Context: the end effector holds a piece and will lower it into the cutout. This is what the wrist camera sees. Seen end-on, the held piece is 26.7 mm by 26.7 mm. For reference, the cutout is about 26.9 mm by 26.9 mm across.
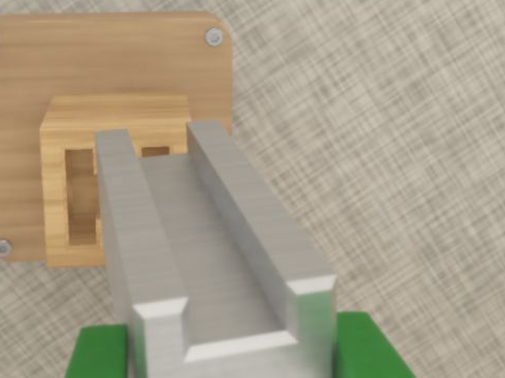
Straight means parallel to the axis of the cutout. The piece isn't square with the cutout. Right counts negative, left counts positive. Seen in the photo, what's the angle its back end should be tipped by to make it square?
7°

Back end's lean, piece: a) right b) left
a

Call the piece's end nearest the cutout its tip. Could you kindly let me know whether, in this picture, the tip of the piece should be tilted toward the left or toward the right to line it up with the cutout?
The tip should be tilted toward the right.

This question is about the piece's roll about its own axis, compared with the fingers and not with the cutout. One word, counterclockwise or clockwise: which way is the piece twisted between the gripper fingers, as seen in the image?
counterclockwise

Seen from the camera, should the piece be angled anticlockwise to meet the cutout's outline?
No

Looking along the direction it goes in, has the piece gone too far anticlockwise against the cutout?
Yes

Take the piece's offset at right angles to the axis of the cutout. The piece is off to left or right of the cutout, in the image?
Right

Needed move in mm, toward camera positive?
-16.5 mm

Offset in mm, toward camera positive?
16.5 mm
